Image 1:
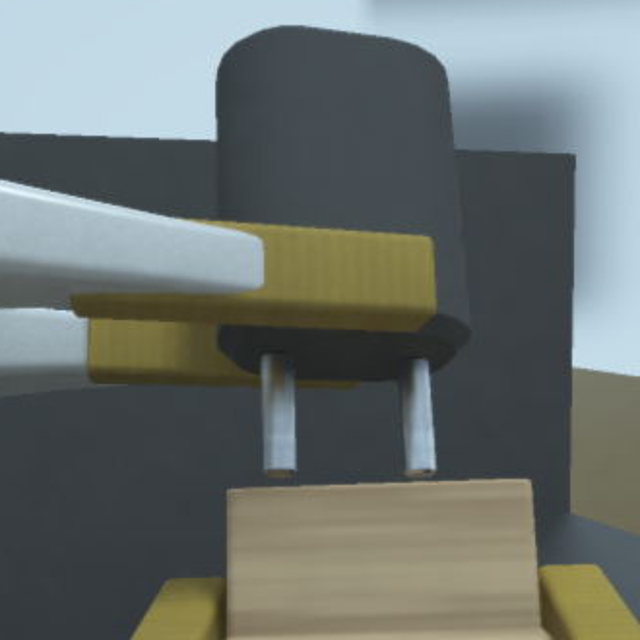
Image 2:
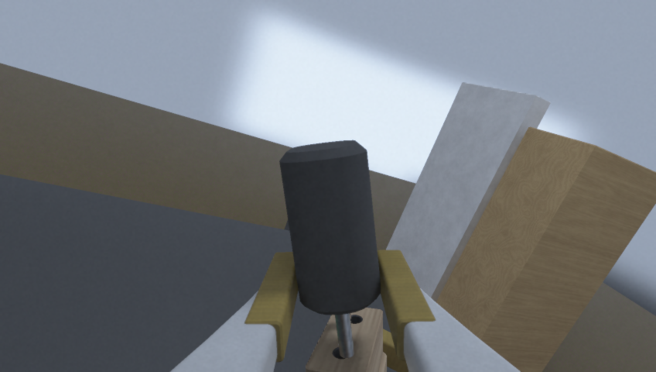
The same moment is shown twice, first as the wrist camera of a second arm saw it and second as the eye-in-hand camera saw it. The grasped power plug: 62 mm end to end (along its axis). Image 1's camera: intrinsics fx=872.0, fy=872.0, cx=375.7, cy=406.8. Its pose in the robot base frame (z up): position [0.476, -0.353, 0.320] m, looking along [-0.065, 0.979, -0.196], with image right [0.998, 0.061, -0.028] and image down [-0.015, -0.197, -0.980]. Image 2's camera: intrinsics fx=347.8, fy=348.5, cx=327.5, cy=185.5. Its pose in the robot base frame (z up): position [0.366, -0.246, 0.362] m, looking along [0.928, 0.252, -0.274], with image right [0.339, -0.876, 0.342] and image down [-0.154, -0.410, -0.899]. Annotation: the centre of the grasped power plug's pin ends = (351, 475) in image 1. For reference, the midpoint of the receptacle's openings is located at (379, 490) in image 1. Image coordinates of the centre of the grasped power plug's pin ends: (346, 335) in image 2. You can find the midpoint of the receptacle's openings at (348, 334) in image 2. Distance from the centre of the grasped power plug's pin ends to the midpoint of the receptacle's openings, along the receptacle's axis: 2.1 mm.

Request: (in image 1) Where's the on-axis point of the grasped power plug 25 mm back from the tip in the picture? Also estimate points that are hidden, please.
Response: (343, 300)
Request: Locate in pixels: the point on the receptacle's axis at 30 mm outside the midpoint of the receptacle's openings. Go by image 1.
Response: (371, 273)
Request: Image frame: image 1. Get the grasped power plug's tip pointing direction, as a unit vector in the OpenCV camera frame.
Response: [0.05, 0.96, -0.28]
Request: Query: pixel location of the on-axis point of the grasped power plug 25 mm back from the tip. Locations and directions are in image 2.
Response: (337, 263)
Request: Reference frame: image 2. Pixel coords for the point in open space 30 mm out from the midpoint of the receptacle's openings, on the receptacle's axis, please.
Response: (347, 249)
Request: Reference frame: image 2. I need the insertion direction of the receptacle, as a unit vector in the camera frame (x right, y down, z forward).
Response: [0.03, 0.98, 0.19]
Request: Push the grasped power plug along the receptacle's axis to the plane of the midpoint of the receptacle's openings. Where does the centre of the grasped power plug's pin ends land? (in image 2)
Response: (346, 341)
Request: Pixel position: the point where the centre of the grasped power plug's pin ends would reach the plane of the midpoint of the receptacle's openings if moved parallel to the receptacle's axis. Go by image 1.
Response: (351, 491)
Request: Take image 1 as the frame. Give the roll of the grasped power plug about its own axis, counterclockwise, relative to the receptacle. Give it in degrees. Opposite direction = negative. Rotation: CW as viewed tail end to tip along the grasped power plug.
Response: 15
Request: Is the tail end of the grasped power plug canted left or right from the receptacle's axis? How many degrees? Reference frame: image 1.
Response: 1 degree left
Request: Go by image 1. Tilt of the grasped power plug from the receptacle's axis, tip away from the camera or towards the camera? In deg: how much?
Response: 5 degrees towards
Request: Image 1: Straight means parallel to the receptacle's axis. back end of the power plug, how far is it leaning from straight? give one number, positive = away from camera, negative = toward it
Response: +5°
